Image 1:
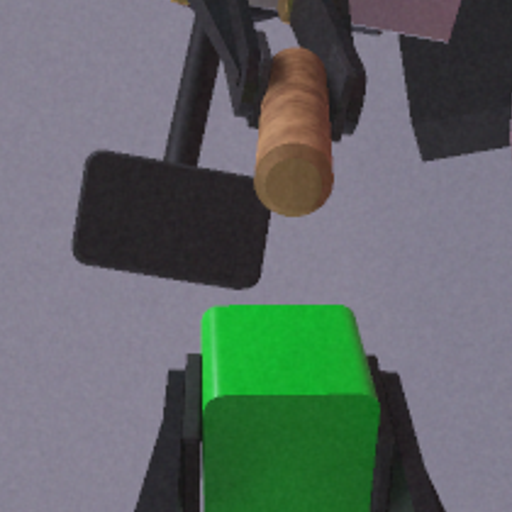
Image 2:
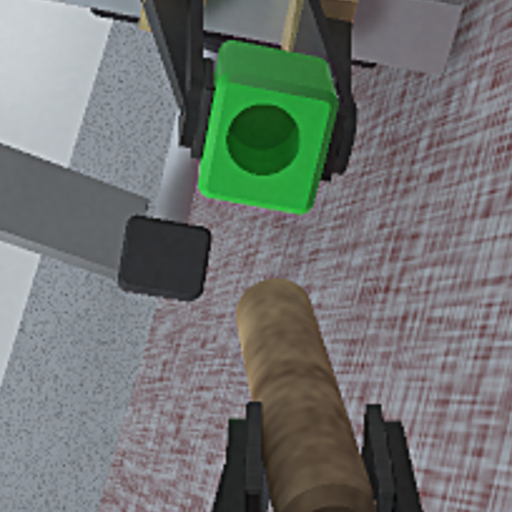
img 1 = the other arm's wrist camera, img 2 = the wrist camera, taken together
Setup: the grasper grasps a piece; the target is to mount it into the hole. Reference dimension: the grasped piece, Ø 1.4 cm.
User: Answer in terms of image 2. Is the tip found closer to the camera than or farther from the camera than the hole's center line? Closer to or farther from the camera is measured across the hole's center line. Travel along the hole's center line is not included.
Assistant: farther
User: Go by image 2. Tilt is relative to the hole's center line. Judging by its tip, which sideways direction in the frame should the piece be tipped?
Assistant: Right
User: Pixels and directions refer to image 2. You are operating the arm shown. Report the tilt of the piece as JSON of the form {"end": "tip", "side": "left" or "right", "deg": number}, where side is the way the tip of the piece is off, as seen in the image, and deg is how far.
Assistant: {"end": "tip", "side": "left", "deg": 5.3}
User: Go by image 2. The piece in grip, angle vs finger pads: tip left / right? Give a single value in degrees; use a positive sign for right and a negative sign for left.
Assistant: -6.4
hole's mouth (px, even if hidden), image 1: [268, 377]
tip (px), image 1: [293, 185]
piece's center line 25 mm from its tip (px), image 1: [294, 135]
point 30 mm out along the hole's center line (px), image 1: [257, 287]
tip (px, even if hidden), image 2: [272, 307]
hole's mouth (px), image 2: [263, 140]
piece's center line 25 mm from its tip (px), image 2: [291, 380]
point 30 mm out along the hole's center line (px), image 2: [267, 198]
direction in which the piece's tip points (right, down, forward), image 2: [-0.10, -0.51, 0.86]
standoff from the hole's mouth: 28 mm
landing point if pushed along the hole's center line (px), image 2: [268, 244]
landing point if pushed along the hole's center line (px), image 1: [309, 259]
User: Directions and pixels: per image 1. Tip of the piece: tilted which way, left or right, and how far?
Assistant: 5.1° to the left
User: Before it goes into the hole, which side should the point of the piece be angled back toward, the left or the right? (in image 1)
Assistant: It should be angled back toward the right.
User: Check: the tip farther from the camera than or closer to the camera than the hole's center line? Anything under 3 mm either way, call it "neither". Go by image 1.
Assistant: closer
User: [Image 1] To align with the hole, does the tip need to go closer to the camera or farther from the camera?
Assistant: farther
